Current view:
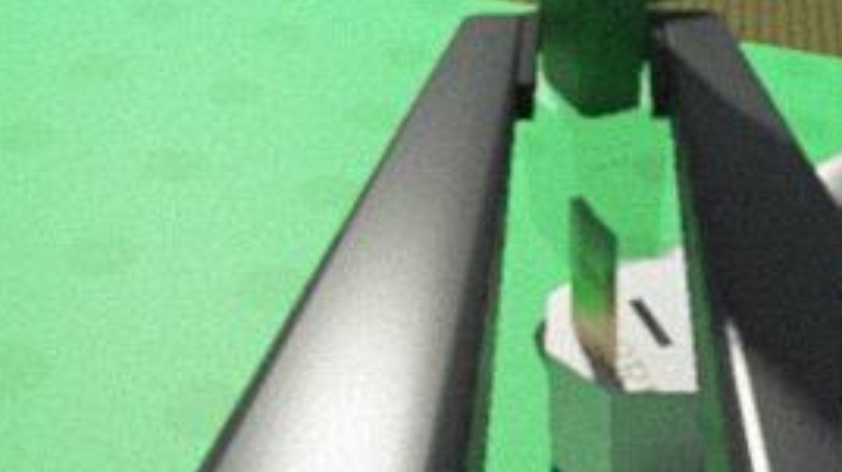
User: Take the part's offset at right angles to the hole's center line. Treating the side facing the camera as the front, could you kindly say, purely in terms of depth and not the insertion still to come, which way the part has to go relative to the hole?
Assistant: Toward the back
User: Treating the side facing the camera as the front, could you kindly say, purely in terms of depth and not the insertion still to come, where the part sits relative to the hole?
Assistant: In front of it
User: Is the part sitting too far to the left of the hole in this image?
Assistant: Yes
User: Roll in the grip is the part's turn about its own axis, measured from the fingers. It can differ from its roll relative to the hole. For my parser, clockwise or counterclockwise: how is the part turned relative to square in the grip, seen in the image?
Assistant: counterclockwise
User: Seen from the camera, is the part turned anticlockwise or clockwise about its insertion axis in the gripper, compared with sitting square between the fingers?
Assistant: Anticlockwise
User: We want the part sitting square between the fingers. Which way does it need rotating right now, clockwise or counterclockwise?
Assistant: It needs rotating clockwise, by 26°.
